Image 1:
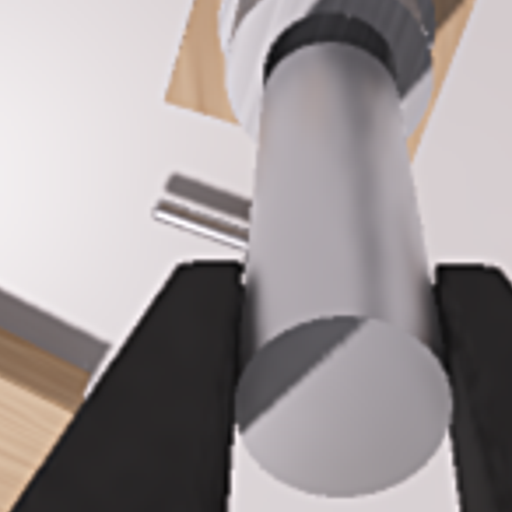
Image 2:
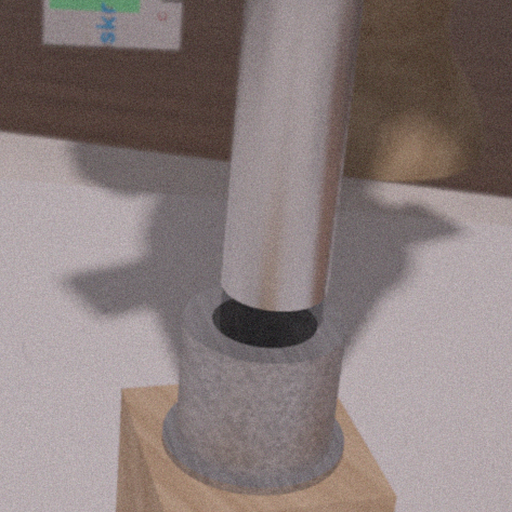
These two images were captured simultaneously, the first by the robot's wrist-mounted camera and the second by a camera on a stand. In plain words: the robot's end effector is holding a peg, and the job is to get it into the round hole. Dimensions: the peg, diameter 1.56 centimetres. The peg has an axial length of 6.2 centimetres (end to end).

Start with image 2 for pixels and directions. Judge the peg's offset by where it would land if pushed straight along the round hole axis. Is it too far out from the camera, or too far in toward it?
Too far in toward the camera, 1.2 mm.

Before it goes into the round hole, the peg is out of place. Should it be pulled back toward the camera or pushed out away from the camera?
Pushed out

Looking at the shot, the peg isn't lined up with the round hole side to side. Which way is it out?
Right

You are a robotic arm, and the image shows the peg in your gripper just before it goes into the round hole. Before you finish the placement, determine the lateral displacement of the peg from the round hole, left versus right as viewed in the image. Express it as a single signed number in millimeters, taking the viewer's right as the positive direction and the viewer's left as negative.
+0.9 mm

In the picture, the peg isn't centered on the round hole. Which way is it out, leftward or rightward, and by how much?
Rightward, 0.9 mm
